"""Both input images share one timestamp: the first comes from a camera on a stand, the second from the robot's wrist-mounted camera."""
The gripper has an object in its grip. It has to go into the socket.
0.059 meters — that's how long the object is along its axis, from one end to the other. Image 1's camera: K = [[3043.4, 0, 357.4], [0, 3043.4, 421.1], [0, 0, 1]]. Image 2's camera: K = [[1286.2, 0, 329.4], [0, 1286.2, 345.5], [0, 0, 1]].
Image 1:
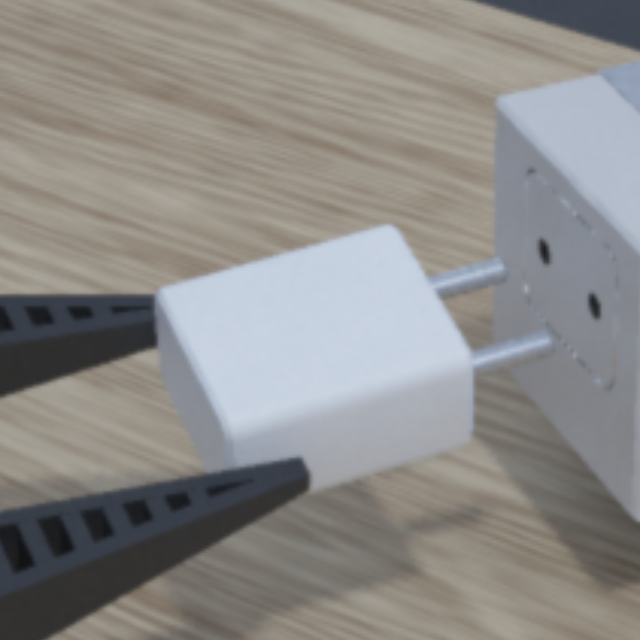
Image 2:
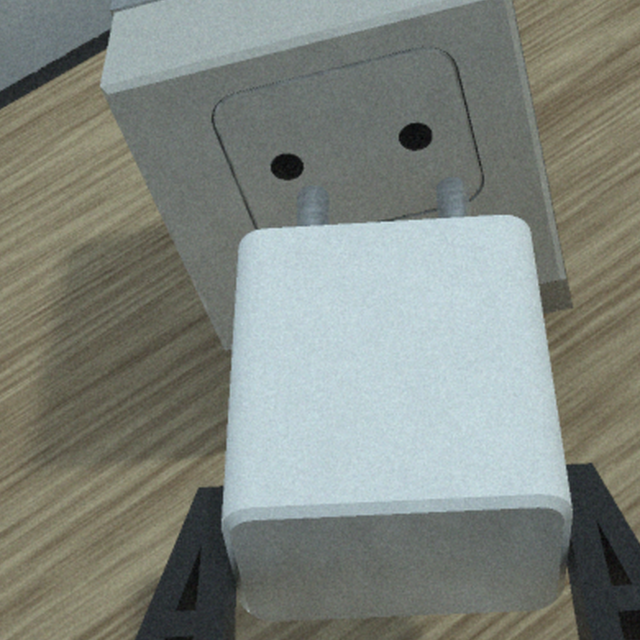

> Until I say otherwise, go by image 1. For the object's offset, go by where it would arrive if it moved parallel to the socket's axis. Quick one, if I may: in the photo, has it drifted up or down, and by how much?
Down, 3 mm

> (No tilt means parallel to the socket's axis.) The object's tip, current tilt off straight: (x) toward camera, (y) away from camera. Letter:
x

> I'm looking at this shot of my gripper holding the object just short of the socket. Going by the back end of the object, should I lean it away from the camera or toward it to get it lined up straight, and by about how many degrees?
Toward the camera, 4°

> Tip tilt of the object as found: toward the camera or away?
As found, the tip is tilted 4° toward the camera.

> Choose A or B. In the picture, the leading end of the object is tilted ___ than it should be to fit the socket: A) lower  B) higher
B

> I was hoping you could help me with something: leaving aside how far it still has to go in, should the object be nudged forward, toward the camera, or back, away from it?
back

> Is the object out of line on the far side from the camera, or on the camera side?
On the camera side, 3 mm.
